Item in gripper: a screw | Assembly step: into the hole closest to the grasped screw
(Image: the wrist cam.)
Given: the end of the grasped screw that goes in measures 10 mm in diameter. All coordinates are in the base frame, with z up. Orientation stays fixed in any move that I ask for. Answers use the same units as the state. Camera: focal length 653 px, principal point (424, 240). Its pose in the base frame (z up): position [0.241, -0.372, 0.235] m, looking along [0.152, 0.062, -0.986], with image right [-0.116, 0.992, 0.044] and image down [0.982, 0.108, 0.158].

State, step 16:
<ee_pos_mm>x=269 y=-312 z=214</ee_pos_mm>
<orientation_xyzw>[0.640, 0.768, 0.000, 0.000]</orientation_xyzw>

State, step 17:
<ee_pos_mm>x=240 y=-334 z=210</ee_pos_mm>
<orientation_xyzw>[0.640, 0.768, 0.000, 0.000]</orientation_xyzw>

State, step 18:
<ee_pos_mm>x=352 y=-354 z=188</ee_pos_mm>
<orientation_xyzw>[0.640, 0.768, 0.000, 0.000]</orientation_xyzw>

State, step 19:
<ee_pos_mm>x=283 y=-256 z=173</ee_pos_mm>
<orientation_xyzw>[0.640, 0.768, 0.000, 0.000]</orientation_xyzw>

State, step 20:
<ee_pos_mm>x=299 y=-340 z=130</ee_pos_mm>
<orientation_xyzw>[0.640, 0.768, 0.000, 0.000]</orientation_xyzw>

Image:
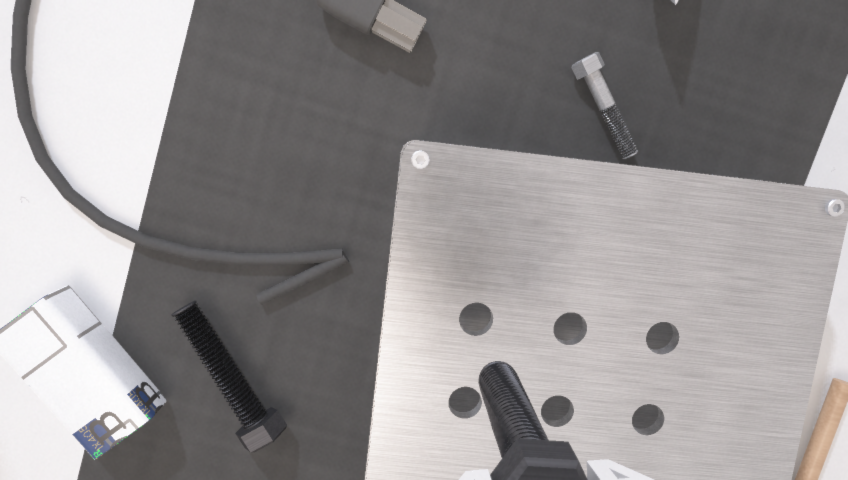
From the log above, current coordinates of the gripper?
x=299 y=-340 z=130
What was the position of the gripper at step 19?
x=283 y=-256 z=173
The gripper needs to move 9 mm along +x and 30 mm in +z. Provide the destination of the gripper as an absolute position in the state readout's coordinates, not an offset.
x=308 y=-340 z=160
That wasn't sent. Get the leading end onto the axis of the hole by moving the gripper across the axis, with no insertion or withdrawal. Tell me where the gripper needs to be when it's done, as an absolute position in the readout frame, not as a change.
x=295 y=-341 z=130
